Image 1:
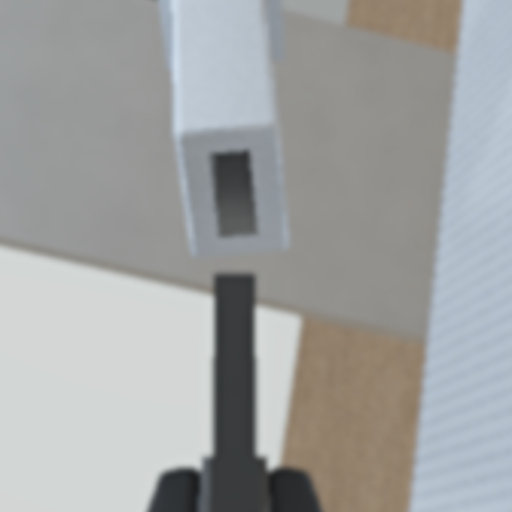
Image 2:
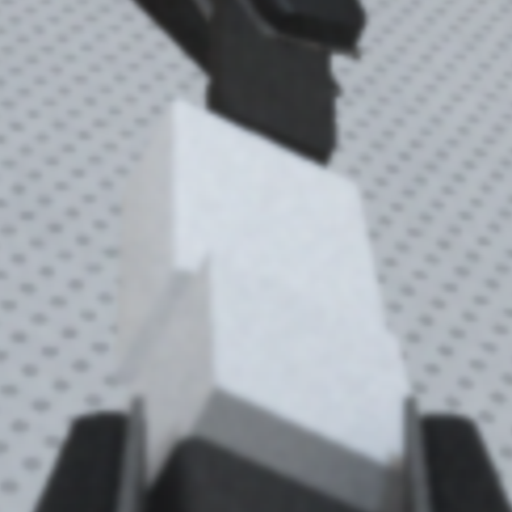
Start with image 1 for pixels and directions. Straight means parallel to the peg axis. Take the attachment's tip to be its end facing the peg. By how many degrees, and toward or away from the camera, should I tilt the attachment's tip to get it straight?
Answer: 2 degrees, away from the camera.
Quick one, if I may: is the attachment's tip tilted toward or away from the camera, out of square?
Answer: Toward
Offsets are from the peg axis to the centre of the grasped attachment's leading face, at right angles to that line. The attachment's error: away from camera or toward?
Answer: Toward the camera.
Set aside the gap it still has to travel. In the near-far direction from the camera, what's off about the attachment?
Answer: It's too near the camera.
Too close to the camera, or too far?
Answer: Too close.
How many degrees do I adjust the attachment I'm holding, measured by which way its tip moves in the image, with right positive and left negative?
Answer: -3°
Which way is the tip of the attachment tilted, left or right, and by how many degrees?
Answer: Right, 3 degrees
